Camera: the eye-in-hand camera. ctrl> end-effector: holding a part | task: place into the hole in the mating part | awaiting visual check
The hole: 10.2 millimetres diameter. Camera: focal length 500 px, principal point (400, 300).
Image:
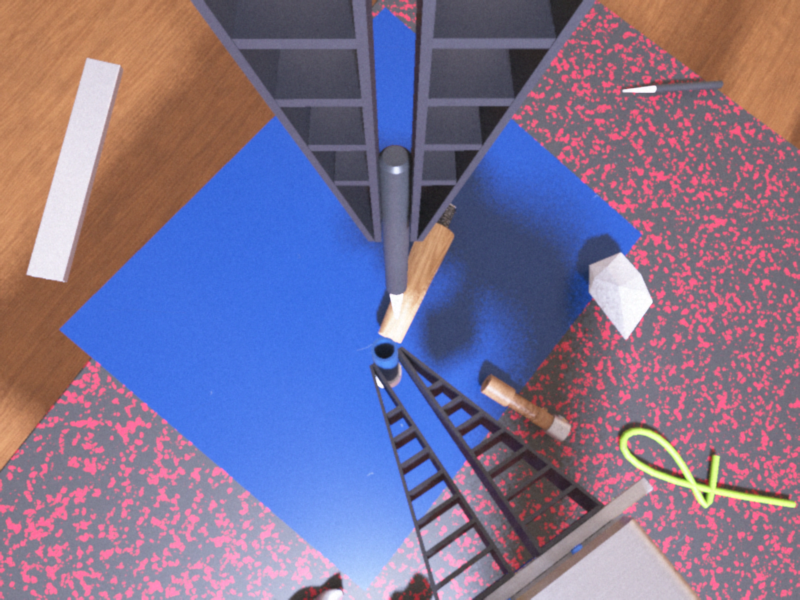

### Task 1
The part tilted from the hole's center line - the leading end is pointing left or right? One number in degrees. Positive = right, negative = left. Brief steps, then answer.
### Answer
Leading end at (396, 317)
50 mm back along its center line: (396, 267)
If it were straight, that would be at (393, 257)
The difference has a component of 1.5 px right
At about 3.03 px/mm, that's 1.5 / 3.03 = 0.5 mm
Its rear end leans asin(0.5 / 50) = 1° that way, so its leading end points left
Answer: -1
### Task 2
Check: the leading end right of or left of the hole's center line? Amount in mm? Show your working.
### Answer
Leading end at (396, 317), hole at (384, 349)
Gap along the axis ≈ 41.0 mm
Pushed straight in, it lands at (398, 350)
Its miss has a component of 13.8 px right
Scale that way ≈ 2.01 px/mm
Offset = 13.8 / 2.01 = 6.9 mm
Answer: Right, 6.9 mm
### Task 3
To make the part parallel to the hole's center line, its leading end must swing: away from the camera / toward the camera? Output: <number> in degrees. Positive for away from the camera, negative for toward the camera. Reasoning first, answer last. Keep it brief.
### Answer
Leading end at (396, 317)
50 mm back along its center line: (396, 267)
If it were straight, that would be at (393, 257)
The difference has a component of 9.8 px toward the camera
At about 2.64 px/mm, that's 9.8 / 2.64 = 3.7 mm
Its rear end leans asin(3.7 / 50) = 4° that way, so its leading end points away from the camera
Answer: -4
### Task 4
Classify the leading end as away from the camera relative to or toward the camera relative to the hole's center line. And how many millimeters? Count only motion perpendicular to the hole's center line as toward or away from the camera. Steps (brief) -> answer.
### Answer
Leading end at (396, 317), hole at (384, 349)
Gap along the axis ≈ 41.0 mm
Pushed straight in, it lands at (398, 350)
Its miss has a component of 2.5 px toward the camera
Scale that way ≈ 1.9 px/mm
Offset = 2.5 / 1.9 = 1.3 mm
Answer: Toward, 1.3 mm
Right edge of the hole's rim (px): (394, 348)
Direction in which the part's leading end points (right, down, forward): [0.00, 0.36, 0.93]
